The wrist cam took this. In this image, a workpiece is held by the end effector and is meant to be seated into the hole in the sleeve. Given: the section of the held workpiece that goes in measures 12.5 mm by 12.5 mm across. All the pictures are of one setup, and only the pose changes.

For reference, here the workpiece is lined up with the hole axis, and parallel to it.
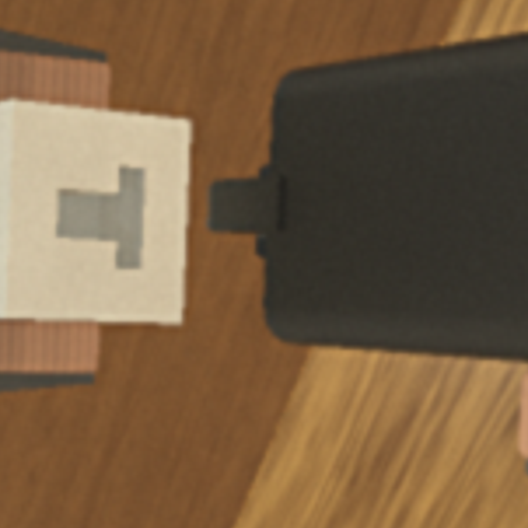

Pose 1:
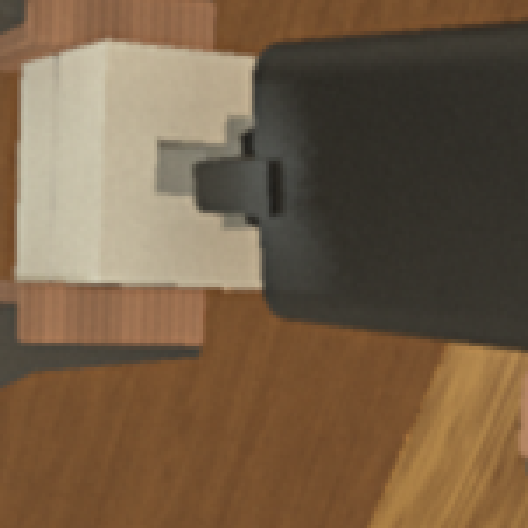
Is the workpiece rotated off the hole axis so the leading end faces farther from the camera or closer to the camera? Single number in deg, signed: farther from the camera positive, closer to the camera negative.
-7

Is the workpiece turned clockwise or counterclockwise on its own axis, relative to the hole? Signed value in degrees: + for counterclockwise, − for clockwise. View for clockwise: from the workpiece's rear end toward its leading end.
9
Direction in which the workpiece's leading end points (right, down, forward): [-0.57, -0.12, 0.81]

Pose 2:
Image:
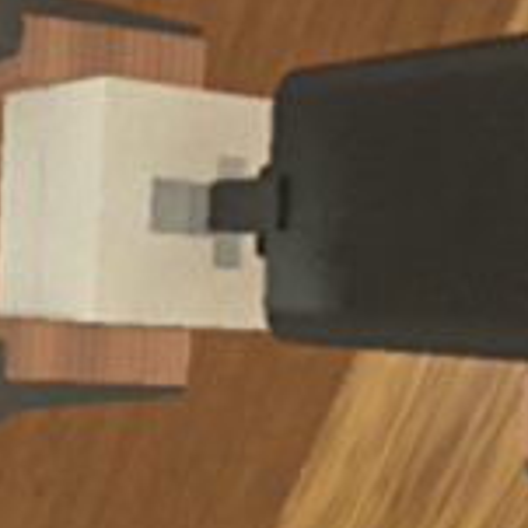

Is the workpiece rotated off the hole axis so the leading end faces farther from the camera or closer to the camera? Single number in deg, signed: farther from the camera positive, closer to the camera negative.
0

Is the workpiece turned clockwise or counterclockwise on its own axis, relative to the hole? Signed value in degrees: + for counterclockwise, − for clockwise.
1
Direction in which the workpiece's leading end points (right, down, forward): [-0.53, -0.07, 0.84]

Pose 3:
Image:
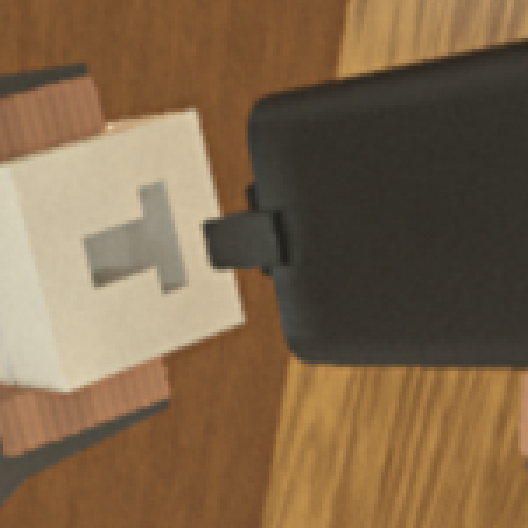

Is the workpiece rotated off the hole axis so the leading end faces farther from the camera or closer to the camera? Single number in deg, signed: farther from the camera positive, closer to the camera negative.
-1

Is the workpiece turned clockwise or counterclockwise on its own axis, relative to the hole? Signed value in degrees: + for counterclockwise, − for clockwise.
-4
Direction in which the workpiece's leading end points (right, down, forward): [-0.54, -0.02, 0.84]

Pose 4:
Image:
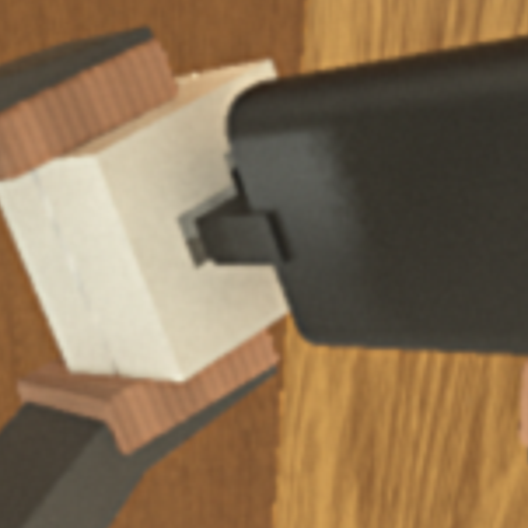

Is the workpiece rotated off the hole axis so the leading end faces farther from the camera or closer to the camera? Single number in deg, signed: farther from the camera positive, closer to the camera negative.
0

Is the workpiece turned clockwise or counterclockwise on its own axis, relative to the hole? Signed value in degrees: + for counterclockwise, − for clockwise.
0
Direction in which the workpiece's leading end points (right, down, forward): [-0.56, -0.05, 0.83]

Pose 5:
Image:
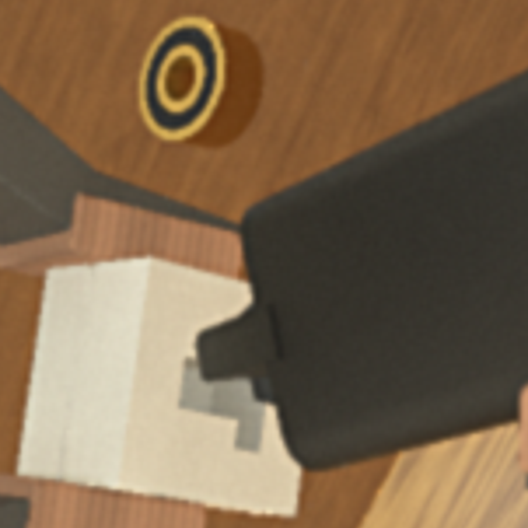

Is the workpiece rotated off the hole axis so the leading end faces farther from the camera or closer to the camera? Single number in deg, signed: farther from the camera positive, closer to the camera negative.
-2

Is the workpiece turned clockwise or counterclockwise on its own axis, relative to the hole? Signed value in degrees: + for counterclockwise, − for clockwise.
14
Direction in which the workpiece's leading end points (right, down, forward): [-0.56, 0.23, 0.80]

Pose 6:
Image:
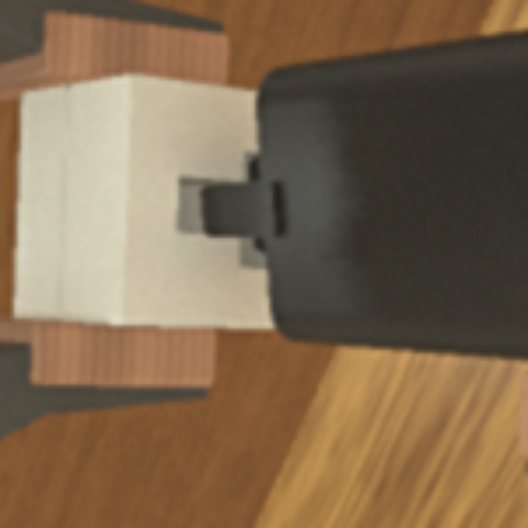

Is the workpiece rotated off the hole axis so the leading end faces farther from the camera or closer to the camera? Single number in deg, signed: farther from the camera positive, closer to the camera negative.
1

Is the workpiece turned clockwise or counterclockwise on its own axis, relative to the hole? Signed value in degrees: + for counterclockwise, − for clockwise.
9
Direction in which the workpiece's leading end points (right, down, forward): [-0.55, -0.07, 0.83]

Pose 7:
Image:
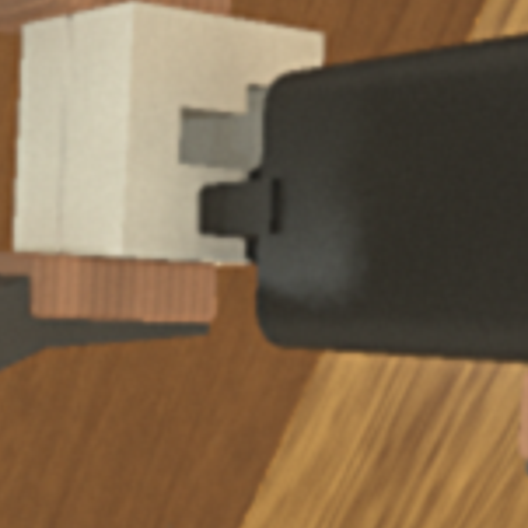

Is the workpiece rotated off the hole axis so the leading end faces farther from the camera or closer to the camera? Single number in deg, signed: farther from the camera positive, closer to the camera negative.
0

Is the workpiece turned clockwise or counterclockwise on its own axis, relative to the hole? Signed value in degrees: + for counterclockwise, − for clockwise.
0
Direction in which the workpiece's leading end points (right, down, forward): [-0.56, -0.06, 0.83]
